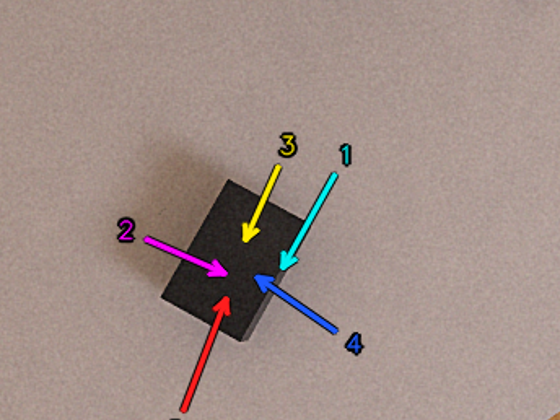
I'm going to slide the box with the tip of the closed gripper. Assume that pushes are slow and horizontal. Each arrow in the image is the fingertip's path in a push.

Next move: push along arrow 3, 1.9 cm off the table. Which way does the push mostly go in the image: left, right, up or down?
down

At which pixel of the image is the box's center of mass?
(238, 261)

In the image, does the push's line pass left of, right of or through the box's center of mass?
Through it

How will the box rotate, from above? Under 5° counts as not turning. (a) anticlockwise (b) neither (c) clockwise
b
